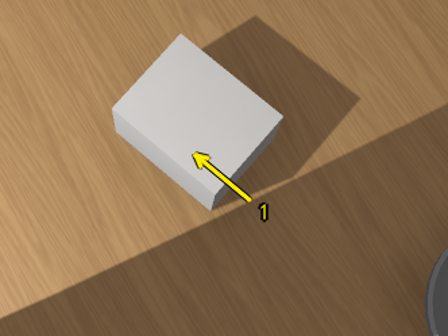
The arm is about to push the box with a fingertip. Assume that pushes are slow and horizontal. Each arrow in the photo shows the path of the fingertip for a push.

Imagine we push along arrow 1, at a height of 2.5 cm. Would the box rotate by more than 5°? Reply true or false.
true
